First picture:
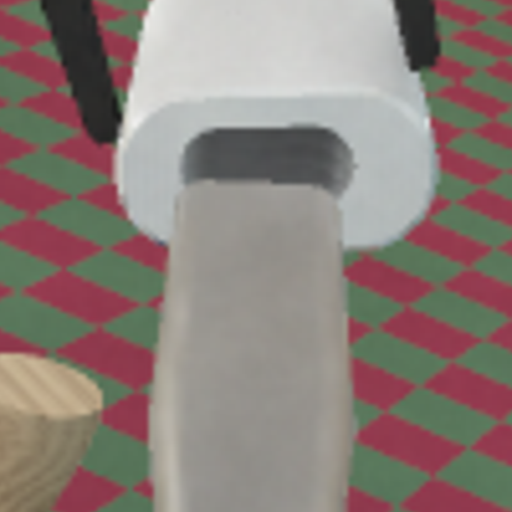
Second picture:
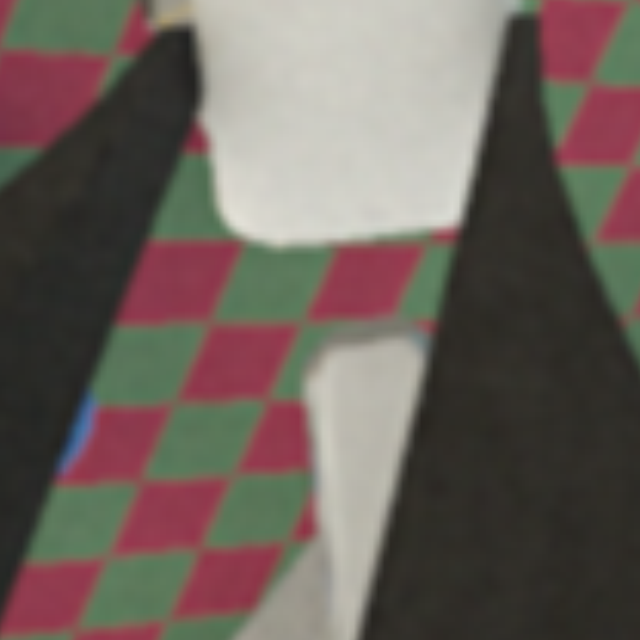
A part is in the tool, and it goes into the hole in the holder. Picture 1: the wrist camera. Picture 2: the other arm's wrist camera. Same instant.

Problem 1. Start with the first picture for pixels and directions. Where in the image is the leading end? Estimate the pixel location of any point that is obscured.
[257, 200]
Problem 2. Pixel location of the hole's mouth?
[267, 167]
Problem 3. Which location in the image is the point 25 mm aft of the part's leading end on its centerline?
[255, 289]
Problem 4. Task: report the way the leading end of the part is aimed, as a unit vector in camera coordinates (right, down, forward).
[-0.09, -0.49, 0.87]
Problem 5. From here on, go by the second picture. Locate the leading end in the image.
[370, 331]
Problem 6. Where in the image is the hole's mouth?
[365, 189]
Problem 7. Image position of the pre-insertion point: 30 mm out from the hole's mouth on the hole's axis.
[383, 407]
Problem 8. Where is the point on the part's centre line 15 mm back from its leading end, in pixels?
[378, 435]
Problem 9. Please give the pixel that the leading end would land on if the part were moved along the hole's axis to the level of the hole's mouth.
[359, 201]
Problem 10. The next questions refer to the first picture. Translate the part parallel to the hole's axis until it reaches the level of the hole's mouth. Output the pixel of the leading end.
[258, 151]
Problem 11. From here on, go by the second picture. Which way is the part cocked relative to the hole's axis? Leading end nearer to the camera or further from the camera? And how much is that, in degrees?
1° nearer
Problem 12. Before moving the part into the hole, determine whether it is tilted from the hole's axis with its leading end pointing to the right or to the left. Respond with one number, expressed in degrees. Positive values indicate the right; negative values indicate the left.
0
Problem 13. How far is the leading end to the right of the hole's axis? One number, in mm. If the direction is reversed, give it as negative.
-1
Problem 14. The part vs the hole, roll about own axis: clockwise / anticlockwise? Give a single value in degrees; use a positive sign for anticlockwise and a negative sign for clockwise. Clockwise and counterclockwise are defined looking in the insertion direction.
-4
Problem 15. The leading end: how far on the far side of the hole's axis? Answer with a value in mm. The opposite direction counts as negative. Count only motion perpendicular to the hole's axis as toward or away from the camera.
-2
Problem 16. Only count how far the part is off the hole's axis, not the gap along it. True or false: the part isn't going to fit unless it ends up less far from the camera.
False
